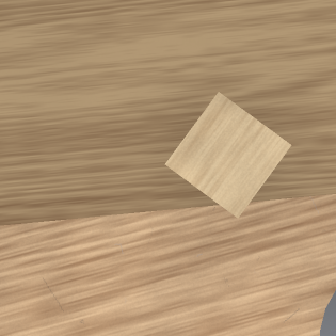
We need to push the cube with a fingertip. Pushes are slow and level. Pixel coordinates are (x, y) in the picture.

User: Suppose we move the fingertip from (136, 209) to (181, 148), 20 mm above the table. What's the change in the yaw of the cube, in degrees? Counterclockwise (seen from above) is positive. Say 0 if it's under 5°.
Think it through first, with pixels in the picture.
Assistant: In the picture, it goes mostly up.
The center of mass is at (227, 156).
The push's line passes left of the center of mass.
Pushing up, left of the center of mass, turns it clockwise.
Answer: -36
